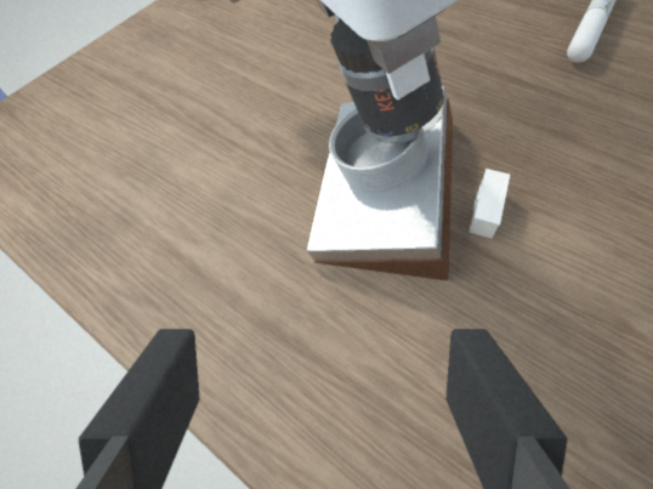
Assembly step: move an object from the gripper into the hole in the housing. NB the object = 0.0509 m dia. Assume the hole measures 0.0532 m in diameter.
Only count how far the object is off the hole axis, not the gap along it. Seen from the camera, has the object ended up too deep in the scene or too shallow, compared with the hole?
Too deep
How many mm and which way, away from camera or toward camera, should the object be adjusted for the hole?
4.7 mm toward the camera.
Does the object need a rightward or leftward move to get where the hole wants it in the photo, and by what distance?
Leftward, 21.4 mm
